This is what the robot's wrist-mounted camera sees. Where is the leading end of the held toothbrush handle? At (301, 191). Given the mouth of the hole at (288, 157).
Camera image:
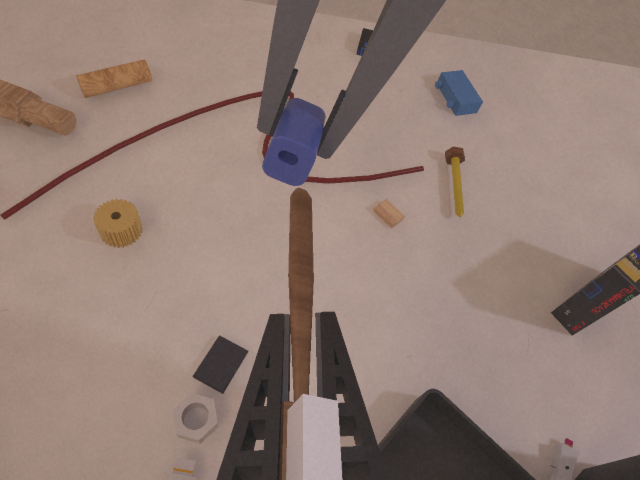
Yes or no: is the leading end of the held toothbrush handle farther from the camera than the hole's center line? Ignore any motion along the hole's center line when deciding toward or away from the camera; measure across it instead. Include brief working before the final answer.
Leading end at (301, 191), hole at (288, 157)
Gap along the axis ≈ 46.0 mm
Pushed straight in, it lands at (317, 130)
Its miss has a component of 34.4 px closer to the camera
Scale that way ≈ 1.9 px/mm
Offset = 34.4 / 1.9 = 18.1 mm
Answer: No
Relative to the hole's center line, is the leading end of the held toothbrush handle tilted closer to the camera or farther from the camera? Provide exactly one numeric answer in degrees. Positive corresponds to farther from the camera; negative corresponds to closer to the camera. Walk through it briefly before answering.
Leading end at (301, 191)
50 mm back along its center line: (301, 298)
If it were straight, that would be at (275, 290)
The difference has a component of 2.0 px farther from the camera
At about 2.22 px/mm, that's 2.0 / 2.22 = 0.9 mm
Its tail end leans asin(0.9 / 50) = 1° that way, so its leading end points closer to the camera
Answer: -1
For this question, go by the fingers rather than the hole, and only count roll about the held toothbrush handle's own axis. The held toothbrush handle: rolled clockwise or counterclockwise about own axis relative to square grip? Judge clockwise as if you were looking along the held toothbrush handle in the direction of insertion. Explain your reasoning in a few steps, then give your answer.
Across its leading end, its midline runs from (295, 189) to (307, 193)
Square in the fingers, that would run from (294, 191) to (307, 191)
So it's rolled about 28° clockwise
Answer: Clockwise
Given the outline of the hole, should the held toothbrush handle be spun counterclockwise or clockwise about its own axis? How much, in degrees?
4 degrees counterclockwise
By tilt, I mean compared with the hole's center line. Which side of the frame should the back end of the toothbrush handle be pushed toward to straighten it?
Left
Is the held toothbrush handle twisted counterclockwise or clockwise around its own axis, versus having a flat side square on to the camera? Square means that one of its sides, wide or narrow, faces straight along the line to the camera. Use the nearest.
Clockwise
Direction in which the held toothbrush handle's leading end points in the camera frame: [-0.03, -0.71, 0.70]
